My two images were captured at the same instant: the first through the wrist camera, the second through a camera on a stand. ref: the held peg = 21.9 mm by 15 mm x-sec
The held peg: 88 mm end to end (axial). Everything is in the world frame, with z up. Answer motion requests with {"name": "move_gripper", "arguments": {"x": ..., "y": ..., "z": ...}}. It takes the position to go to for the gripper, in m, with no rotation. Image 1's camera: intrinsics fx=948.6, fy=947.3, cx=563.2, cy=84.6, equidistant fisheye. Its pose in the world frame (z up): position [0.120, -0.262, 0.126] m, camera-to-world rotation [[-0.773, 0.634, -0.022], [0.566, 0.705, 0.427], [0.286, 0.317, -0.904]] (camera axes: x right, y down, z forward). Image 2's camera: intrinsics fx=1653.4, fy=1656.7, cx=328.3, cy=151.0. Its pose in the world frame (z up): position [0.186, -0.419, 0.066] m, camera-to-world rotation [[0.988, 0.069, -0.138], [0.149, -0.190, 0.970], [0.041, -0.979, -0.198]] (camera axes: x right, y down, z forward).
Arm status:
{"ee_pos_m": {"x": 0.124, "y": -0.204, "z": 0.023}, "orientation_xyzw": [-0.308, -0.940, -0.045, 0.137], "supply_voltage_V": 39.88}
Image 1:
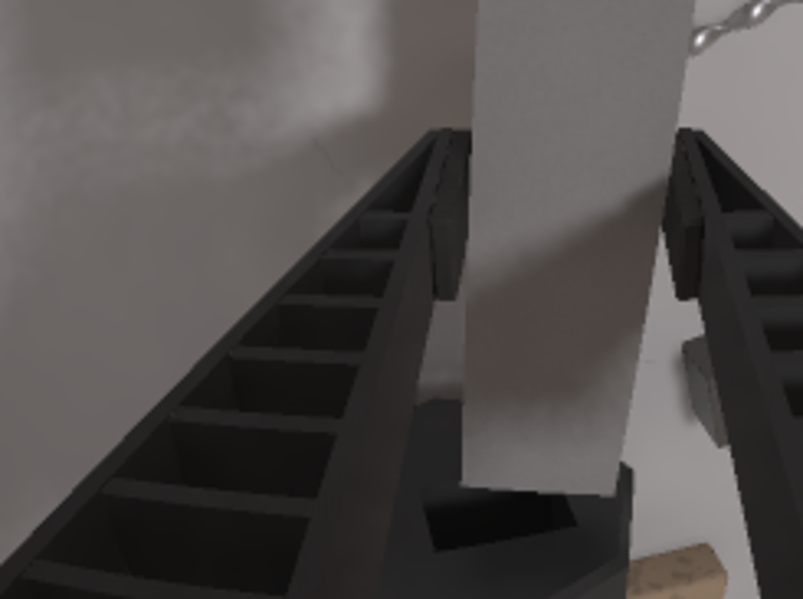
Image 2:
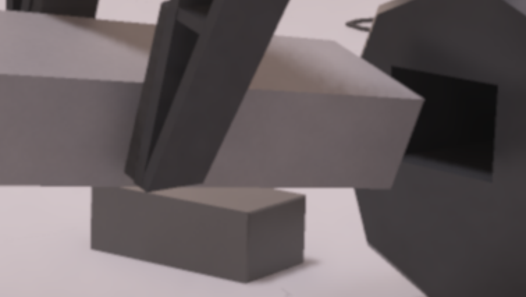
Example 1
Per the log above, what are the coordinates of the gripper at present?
{"x": 0.124, "y": -0.204, "z": 0.023}

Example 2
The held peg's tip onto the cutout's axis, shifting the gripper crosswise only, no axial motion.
{"name": "move_gripper", "arguments": {"x": 0.129, "y": -0.208, "z": 0.021}}

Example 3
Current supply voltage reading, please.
39.88 V
